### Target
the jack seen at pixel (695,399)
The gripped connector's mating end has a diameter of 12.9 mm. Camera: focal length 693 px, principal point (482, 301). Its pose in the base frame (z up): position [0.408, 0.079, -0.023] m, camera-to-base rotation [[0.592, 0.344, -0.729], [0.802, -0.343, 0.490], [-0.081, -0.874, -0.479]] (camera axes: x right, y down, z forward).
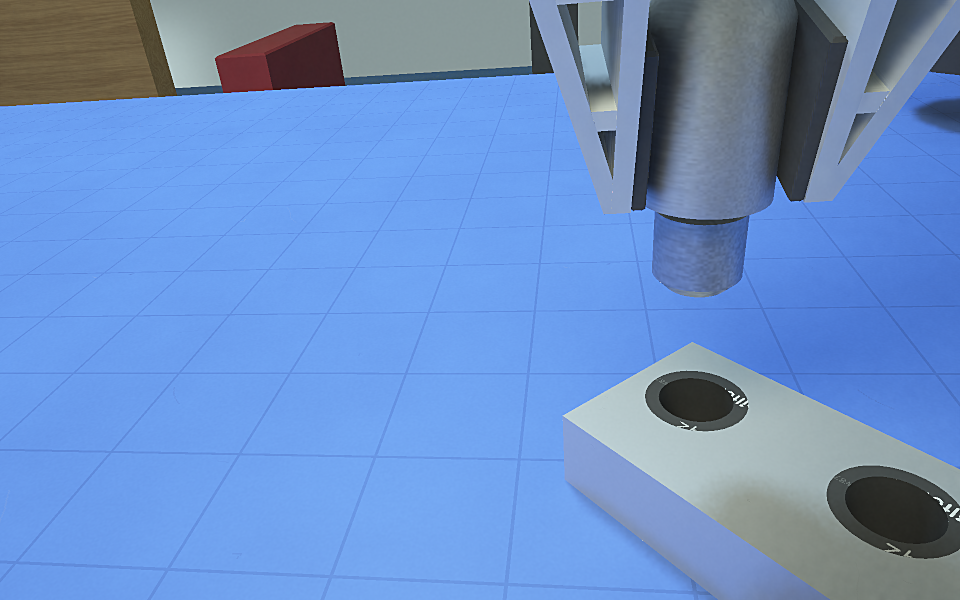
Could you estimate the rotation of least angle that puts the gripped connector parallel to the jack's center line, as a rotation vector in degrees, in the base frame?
[0, 0, 0]
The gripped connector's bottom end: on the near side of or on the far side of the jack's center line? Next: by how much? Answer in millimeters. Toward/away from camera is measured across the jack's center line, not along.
Near side, 14 mm
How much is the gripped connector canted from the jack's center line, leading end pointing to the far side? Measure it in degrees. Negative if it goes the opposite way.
0
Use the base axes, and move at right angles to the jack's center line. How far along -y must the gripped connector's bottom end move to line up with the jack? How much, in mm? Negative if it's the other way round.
-12
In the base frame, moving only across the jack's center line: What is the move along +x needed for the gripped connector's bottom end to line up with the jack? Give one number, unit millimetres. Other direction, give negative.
-7
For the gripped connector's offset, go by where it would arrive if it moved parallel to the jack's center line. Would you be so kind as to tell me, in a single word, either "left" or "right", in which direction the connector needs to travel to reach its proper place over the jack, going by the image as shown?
right
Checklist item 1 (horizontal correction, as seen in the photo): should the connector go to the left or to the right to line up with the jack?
Right
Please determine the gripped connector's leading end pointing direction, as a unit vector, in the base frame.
[0.00, -0.01, -1.00]
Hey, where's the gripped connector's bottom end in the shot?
(695, 283)
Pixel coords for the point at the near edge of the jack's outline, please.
(694, 421)
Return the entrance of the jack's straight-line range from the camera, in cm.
13.8 cm
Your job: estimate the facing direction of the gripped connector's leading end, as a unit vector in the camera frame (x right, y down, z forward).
[0.07, 0.87, 0.48]
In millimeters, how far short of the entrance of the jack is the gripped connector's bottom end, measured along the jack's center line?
32 mm
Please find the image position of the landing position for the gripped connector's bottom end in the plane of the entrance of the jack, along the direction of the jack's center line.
(683, 447)
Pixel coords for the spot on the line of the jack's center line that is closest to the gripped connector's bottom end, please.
(708, 244)
